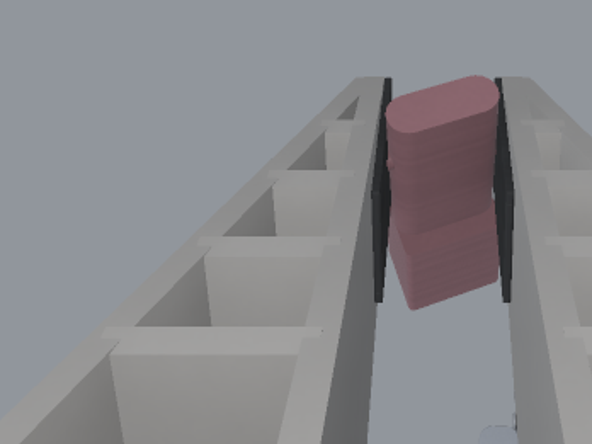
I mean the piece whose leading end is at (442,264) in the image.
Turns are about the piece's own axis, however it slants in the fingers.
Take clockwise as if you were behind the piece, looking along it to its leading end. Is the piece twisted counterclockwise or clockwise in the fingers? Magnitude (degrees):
20° counterclockwise

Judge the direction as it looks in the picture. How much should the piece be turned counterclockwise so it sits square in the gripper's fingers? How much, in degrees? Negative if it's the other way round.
-20
